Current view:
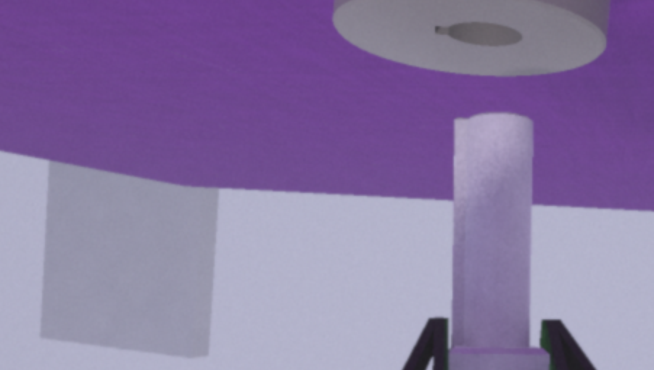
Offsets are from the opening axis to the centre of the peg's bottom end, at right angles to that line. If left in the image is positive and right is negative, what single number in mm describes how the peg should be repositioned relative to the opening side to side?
+3.8 mm
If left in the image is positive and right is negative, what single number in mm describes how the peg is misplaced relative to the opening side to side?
-3.8 mm
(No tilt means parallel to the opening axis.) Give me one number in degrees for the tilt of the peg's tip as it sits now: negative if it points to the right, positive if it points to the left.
+4°
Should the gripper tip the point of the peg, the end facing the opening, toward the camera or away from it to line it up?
Toward the camera
